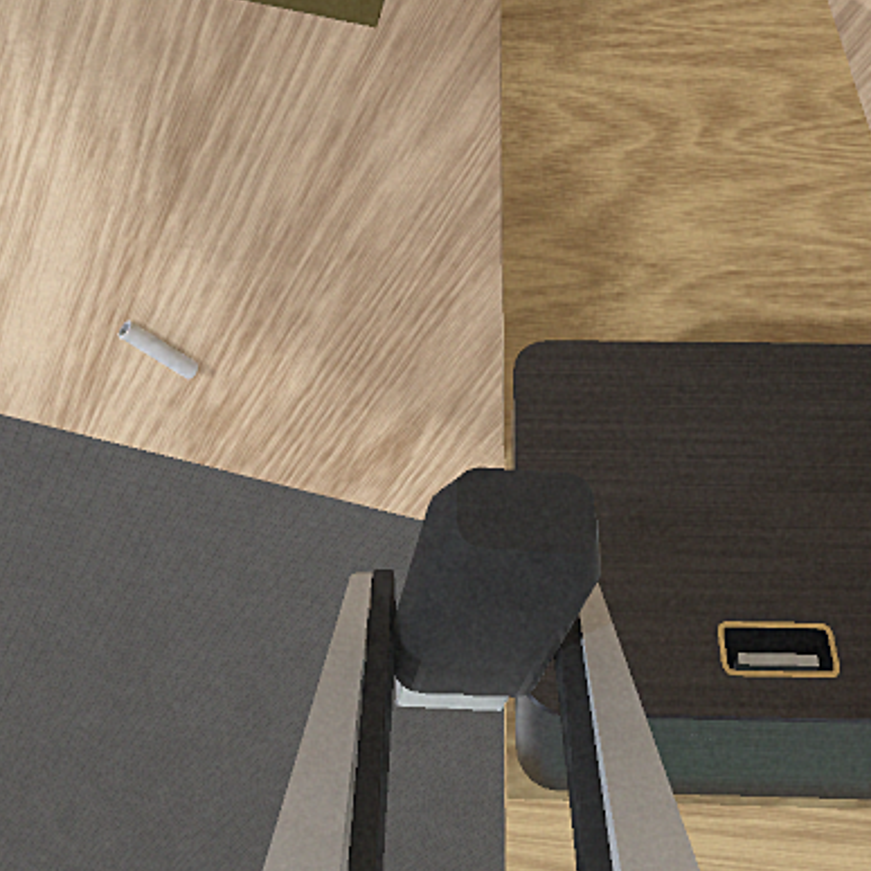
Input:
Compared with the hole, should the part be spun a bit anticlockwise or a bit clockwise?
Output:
clockwise

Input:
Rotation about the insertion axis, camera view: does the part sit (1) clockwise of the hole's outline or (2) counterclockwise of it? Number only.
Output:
2

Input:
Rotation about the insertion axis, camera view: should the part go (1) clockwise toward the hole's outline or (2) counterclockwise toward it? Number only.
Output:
1

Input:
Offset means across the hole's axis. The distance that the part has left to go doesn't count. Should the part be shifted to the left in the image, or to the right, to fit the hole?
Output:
It should be shifted to the right.

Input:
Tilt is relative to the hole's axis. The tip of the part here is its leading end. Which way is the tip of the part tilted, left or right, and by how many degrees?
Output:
Left, 10 degrees

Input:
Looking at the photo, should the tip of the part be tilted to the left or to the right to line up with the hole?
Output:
To the right.

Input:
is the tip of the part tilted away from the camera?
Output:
yes

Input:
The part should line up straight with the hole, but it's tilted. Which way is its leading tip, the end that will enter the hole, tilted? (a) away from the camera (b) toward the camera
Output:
a

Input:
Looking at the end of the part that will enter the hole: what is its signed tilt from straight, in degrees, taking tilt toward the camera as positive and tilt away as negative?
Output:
-2°

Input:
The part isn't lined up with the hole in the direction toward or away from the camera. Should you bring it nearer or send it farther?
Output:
Farther

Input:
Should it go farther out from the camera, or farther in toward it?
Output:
Farther out from the camera, 19 mm.

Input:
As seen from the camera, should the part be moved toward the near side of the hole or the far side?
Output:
far
